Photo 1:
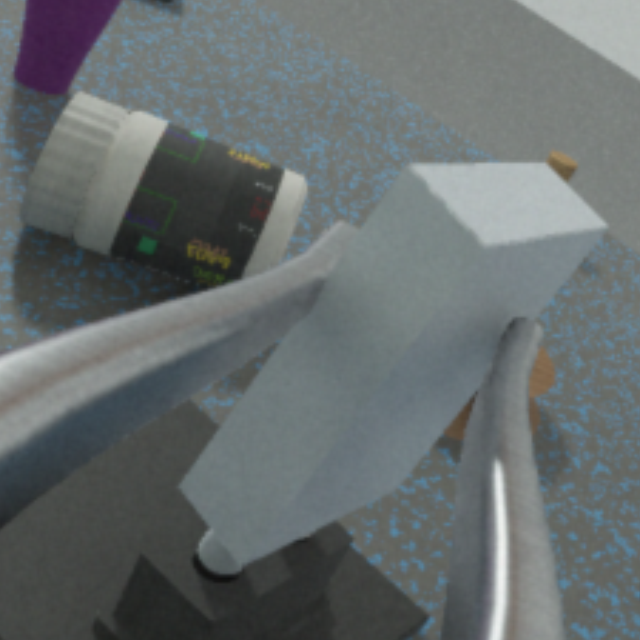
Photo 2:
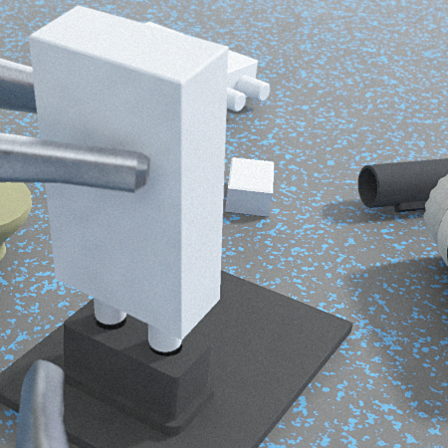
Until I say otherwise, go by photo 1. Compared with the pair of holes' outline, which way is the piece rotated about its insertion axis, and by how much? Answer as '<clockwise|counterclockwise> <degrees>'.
clockwise 2

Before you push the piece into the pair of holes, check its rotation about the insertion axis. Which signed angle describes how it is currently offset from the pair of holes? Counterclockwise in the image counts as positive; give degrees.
-2°

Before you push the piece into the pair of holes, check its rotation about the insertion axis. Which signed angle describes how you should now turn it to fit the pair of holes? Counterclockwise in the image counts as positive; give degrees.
+2°

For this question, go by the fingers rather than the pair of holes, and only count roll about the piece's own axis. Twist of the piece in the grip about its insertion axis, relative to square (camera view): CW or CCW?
CW

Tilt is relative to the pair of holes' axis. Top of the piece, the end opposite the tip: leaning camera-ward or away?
Camera-ward

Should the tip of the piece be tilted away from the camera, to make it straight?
No

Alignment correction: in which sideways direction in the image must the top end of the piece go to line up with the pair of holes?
Left

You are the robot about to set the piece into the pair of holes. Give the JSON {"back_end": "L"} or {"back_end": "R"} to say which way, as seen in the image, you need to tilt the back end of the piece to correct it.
{"back_end": "L"}

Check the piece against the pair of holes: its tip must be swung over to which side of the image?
Right
